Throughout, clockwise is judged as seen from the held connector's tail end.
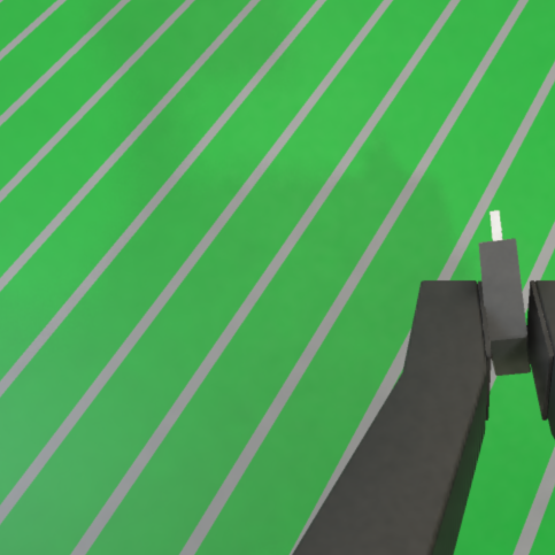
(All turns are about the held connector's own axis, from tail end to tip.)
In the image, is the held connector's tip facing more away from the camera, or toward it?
Away
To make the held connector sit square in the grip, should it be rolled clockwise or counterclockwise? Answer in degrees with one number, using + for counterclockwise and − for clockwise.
-9
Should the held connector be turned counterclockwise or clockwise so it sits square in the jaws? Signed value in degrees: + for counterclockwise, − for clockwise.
-9
